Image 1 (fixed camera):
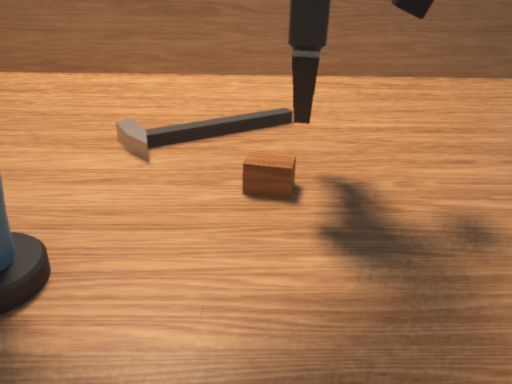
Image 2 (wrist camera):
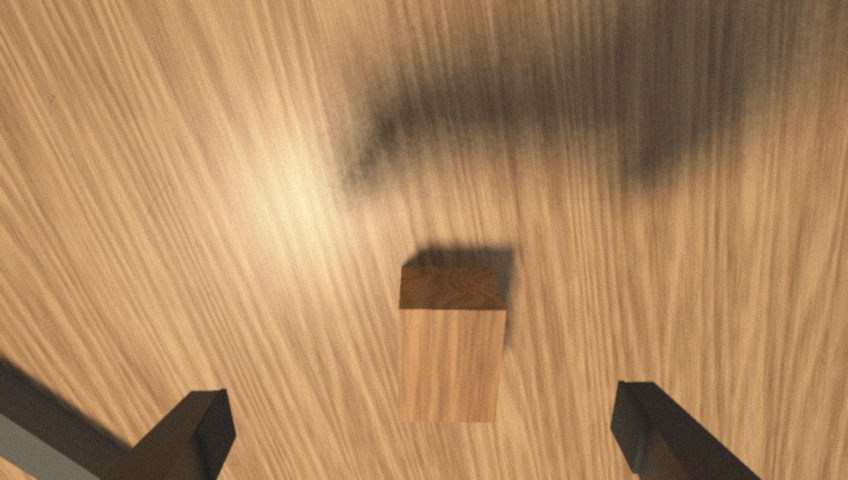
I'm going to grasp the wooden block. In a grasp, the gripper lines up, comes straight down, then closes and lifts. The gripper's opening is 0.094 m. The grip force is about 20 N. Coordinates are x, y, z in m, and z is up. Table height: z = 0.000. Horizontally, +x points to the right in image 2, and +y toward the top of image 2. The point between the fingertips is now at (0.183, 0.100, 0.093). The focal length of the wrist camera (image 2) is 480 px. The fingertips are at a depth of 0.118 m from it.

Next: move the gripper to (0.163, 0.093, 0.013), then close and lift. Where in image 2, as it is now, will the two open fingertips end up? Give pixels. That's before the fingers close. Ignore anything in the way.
(254, 285) and (485, 281)

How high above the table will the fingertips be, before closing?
0.013 m

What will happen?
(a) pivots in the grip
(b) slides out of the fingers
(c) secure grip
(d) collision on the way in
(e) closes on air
d
